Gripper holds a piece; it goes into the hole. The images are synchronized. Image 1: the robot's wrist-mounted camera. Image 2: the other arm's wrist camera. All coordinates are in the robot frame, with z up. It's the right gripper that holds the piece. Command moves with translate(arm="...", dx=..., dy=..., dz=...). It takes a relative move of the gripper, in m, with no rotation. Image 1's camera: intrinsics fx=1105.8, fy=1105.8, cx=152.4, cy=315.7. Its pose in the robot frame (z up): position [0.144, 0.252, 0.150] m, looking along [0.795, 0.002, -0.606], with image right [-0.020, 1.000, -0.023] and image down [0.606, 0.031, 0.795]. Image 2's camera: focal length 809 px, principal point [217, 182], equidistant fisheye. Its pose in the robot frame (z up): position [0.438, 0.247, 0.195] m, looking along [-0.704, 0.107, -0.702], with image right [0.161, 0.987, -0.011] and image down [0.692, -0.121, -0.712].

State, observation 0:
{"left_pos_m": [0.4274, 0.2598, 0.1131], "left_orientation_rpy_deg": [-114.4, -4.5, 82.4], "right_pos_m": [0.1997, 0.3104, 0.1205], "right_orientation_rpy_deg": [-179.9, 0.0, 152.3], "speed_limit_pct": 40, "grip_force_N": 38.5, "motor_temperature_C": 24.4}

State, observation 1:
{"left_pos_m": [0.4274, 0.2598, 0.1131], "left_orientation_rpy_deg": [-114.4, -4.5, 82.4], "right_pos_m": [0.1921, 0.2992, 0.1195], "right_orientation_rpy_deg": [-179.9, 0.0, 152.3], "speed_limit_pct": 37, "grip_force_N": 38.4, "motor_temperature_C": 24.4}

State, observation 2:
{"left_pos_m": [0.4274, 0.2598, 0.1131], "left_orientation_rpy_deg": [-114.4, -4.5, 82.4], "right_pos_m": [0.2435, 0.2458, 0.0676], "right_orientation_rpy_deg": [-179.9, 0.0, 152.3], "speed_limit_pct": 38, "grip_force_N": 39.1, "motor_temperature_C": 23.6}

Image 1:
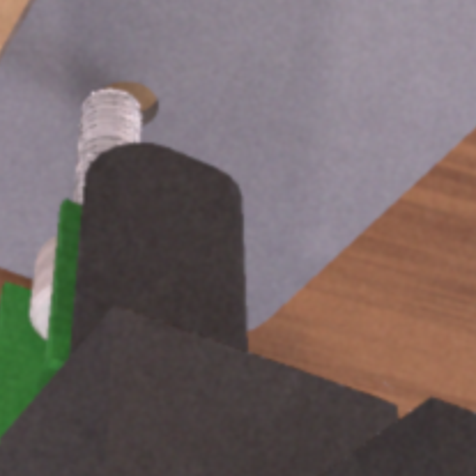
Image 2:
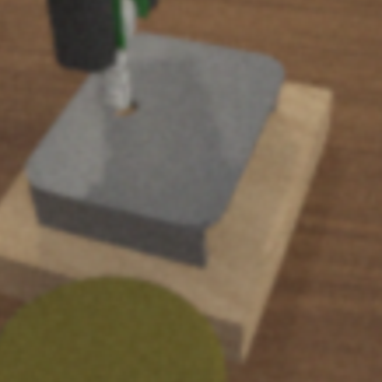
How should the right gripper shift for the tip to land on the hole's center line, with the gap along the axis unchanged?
translate(arm="right", dx=0.0006, dy=0.0020, dz=0.0000)
